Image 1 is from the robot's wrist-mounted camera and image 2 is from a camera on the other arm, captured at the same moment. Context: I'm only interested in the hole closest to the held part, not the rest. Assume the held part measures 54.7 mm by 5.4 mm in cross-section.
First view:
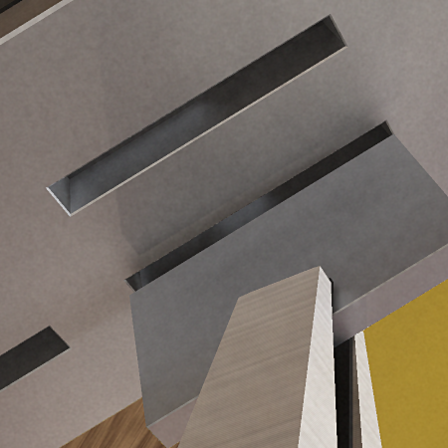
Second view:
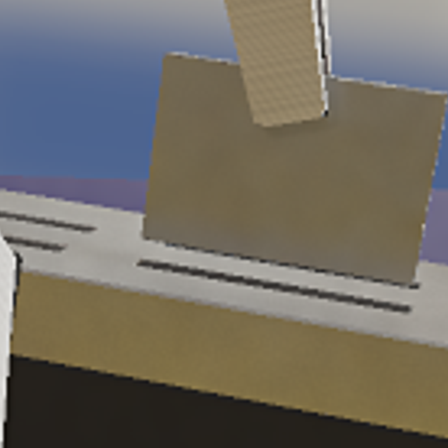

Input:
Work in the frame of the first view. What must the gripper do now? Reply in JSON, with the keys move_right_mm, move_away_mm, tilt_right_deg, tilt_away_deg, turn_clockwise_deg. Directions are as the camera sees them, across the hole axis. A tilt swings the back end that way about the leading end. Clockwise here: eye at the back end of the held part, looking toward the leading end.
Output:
{"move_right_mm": 0.1, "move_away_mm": 0.3, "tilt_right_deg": 0, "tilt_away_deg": 0, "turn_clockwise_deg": 0}
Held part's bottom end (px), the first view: [268, 225]
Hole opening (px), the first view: [263, 213]
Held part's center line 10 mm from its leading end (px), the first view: [280, 252]
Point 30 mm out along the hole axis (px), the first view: [301, 299]
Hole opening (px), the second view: [272, 285]
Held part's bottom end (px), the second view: [276, 259]
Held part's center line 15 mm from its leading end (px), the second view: [288, 185]
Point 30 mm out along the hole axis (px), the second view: [295, 136]
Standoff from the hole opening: 5 mm
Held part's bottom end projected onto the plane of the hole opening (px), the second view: [272, 285]
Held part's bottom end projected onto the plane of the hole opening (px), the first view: [262, 212]
